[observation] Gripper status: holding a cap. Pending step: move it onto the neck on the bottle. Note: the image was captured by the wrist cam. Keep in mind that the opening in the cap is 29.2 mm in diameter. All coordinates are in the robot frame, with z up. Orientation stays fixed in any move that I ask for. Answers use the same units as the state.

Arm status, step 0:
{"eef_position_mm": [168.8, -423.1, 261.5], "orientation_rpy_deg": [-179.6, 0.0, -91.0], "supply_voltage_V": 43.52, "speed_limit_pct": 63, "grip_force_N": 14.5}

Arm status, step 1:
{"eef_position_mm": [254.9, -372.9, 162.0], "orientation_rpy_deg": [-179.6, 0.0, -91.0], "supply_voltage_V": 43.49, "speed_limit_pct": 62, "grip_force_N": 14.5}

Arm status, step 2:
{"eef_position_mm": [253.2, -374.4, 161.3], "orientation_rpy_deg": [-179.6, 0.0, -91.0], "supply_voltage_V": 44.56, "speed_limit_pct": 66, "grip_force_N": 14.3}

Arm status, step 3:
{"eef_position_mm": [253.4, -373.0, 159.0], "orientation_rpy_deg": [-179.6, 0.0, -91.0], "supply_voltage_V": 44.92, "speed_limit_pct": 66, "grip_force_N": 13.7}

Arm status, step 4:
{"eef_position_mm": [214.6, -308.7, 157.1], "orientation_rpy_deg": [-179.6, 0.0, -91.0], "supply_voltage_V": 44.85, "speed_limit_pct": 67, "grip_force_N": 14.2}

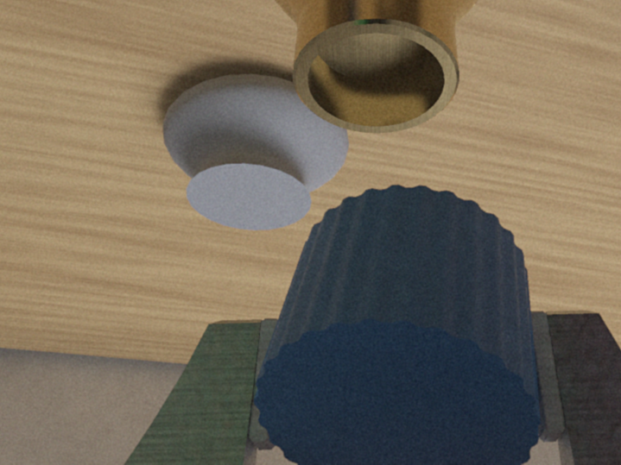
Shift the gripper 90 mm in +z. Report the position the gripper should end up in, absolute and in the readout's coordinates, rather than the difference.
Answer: [214.6, -308.7, 247.1]
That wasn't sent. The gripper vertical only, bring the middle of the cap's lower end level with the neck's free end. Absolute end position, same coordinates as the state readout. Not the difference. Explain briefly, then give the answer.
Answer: Now at [214.6, -308.7, 157.1]
Move by [0.0, 0.0, -33.5]
x: 214.6 + 0.0 = 214.6
y: -308.7 + 0.0 = -308.7
z: 157.1 - 33.5 = 123.6
So: [214.6, -308.7, 123.6]
